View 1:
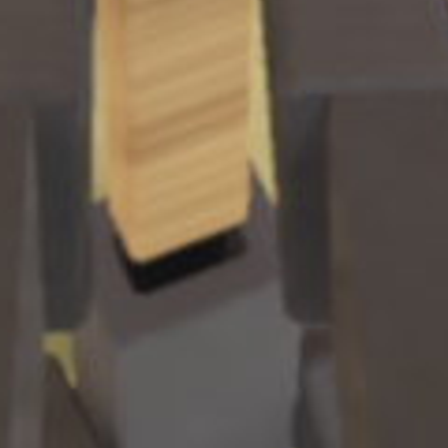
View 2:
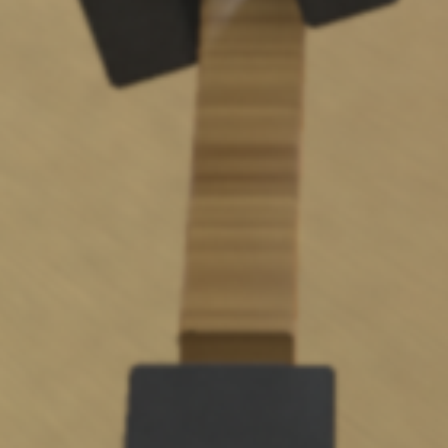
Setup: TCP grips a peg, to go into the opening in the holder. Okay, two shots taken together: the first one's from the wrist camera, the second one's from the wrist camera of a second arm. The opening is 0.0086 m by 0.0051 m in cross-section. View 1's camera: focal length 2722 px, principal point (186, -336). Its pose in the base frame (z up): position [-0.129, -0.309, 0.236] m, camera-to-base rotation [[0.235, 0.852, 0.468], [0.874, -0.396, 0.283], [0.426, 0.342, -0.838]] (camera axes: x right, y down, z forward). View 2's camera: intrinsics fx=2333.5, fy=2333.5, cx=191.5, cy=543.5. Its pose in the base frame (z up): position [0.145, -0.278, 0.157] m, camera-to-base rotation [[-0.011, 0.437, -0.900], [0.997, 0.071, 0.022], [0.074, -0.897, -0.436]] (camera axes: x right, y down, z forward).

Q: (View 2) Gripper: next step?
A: It's lined up and straight, so slide it straight in.

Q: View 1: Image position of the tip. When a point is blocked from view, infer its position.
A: (178, 208)

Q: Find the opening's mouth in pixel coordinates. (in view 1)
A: (179, 243)

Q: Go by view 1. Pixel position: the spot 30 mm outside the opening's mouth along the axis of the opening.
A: (174, 30)

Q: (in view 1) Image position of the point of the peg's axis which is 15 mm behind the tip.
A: (177, 103)

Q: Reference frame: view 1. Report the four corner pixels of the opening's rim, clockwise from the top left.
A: (107, 234), (222, 189), (252, 253), (136, 299)

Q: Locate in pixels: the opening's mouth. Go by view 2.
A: (234, 410)

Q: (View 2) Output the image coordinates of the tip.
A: (236, 353)

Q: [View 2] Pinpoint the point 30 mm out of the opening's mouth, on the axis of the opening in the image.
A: (247, 115)

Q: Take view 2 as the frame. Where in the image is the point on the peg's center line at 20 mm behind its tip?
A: (247, 158)

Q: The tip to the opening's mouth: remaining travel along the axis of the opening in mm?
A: 5.4 mm

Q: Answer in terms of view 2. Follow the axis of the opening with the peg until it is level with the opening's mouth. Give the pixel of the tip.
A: (234, 411)

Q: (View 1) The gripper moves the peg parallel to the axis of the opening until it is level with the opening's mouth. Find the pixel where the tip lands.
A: (179, 242)
